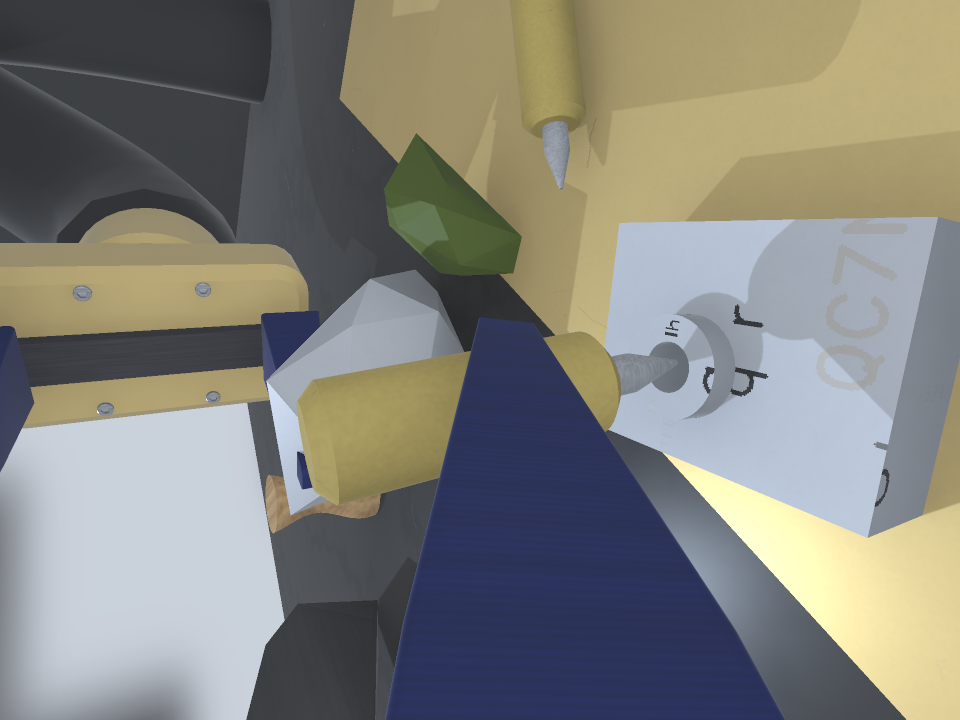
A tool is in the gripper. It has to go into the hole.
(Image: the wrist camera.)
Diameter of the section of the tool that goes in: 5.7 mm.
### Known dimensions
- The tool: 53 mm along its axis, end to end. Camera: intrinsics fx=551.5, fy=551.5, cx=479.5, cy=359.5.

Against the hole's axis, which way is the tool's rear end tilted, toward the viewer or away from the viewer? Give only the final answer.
Away

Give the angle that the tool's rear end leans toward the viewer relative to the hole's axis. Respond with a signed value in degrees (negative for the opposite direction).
-9

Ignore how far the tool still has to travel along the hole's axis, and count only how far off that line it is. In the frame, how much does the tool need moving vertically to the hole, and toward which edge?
1 mm, toward the bottom edge

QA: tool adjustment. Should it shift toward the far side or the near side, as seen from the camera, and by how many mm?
Far side, 2 mm

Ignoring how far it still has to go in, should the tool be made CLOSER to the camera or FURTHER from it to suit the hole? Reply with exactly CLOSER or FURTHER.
FURTHER

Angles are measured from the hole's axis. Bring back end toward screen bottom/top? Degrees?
Toward screen top, 8°

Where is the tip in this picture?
x=676, y=362

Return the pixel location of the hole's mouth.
x=667, y=367

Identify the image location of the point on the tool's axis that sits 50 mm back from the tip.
x=335, y=439

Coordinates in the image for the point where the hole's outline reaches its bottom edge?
x=668, y=392

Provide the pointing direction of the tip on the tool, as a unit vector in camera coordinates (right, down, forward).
[0.91, -0.17, 0.39]

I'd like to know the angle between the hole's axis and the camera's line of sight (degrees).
40 deg

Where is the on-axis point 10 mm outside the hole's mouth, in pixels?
x=619, y=369

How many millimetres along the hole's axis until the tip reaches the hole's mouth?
0 mm

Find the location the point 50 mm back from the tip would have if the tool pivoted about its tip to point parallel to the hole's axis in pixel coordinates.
x=344, y=378

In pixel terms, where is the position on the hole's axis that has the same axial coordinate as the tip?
x=666, y=367

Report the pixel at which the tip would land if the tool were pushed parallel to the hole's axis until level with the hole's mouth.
x=677, y=362
